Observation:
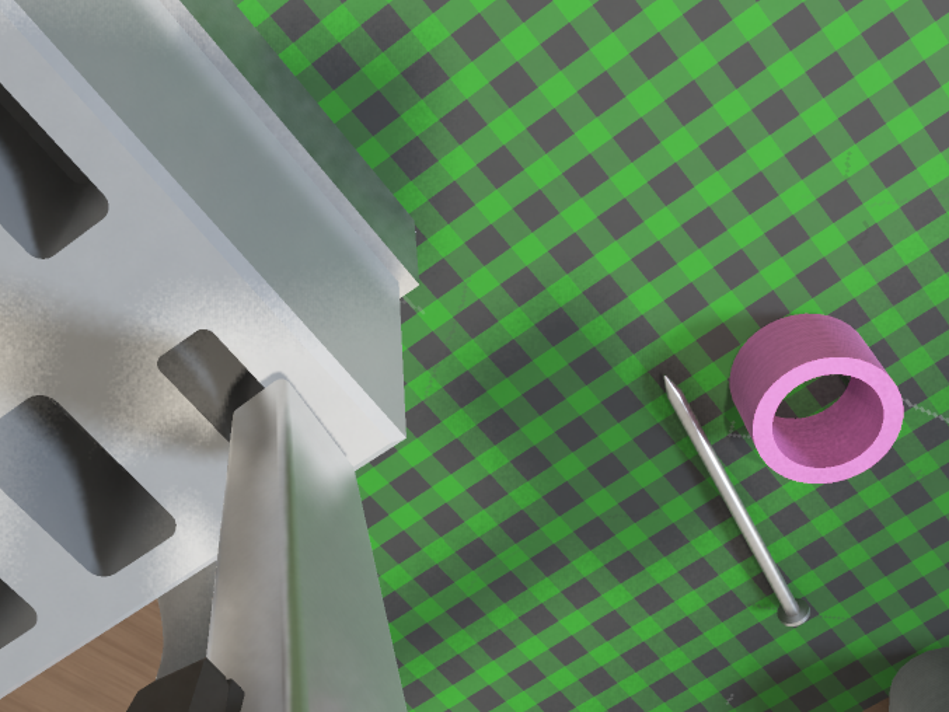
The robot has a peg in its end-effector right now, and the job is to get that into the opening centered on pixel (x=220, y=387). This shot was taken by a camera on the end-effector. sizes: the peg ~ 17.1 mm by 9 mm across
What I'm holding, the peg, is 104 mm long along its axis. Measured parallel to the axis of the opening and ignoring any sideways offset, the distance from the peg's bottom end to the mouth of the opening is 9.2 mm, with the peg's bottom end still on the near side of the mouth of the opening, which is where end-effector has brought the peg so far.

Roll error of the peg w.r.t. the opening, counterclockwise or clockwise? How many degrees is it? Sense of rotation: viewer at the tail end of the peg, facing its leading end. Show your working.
Across its leading end, its midline runs from (266, 464) to (321, 424)
Matched to the opening, that would run from (267, 465) to (320, 423)
So it's rolled about 2° clockwise
So: clockwise, 2°

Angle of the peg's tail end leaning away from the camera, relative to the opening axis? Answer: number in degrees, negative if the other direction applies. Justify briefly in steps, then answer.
If it were straight, the peg would be seen about 34° from end-on
It's seen about 16° from end-on
Its tail end leans 34 - 16 = 18° toward the camera, so its leading end points away from the camera
So: -18

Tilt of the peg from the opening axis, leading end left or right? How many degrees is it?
left, 2°

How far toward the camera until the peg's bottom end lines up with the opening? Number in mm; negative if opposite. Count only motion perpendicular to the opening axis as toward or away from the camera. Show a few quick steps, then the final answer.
Leading end at (294, 444), opening at (220, 387)
Gap along the axis ≈ 9.2 mm
Pushed straight in, it lands at (297, 406)
Its miss has a component of 8.3 px away from the camera
Scale that way ≈ 6.11 px/mm
Offset = 8.3 / 6.11 = 1.4 mm
So: 1.4

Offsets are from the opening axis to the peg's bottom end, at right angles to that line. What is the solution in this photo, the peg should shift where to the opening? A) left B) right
A

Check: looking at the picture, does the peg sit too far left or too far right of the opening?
Too far right
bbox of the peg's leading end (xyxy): [228, 374, 358, 513]
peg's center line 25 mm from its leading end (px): (298, 505)
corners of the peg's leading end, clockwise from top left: (228, 414), (283, 374), (358, 473), (304, 513)
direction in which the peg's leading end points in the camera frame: [-0.08, -0.10, 0.99]
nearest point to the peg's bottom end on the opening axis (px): (213, 424)
